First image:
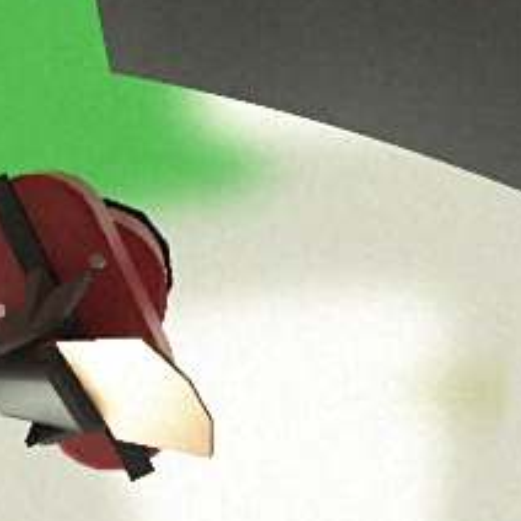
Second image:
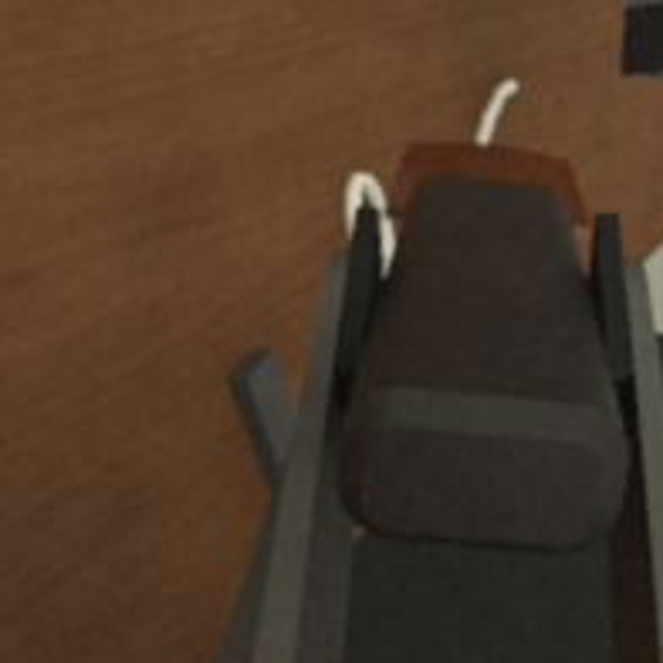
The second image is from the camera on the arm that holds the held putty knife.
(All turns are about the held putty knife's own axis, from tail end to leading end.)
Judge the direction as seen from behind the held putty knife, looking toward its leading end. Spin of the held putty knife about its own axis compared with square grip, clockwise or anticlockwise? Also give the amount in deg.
5 degrees clockwise
